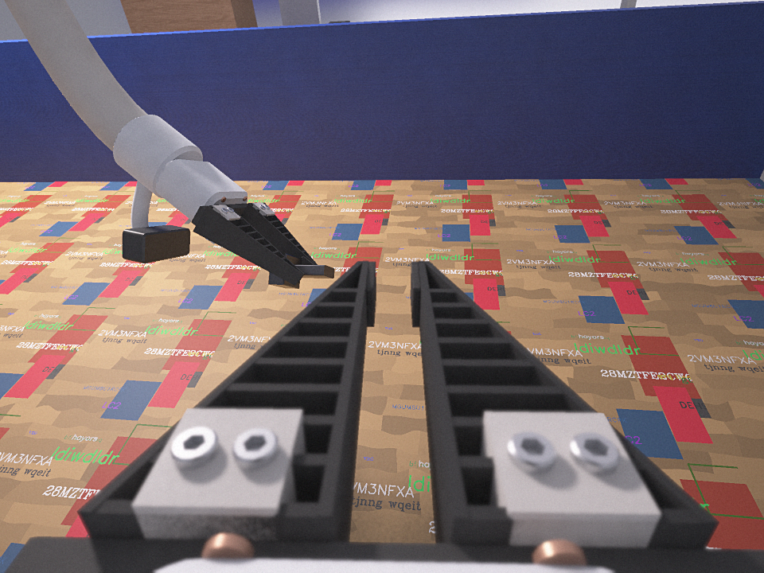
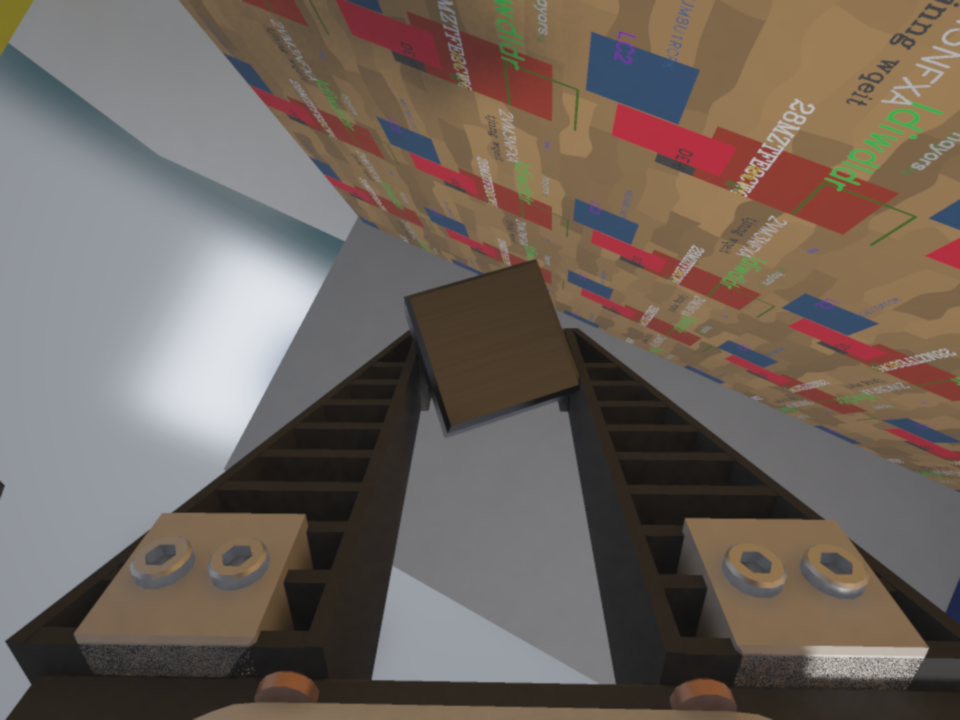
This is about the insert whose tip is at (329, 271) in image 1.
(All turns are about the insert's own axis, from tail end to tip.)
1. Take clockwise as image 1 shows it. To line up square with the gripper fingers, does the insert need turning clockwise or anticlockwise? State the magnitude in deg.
19° anticlockwise
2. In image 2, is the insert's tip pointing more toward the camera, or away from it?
Away
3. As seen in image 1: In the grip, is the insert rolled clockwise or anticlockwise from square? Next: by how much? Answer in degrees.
19° clockwise
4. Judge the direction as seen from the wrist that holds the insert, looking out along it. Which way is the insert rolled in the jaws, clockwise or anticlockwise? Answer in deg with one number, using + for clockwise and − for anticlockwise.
-19
